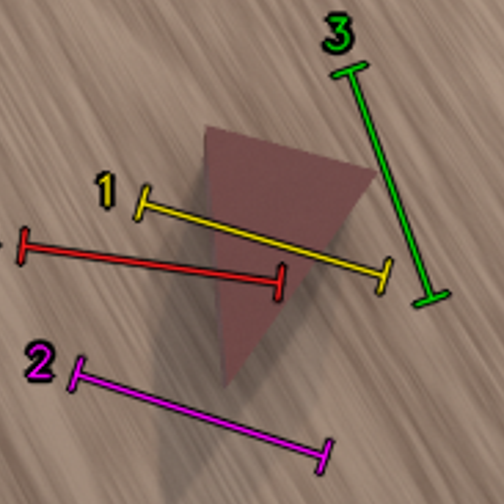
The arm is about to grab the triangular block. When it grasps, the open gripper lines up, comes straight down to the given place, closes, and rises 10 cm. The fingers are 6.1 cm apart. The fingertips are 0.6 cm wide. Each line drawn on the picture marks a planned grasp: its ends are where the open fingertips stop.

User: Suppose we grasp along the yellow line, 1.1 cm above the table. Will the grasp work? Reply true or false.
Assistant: true
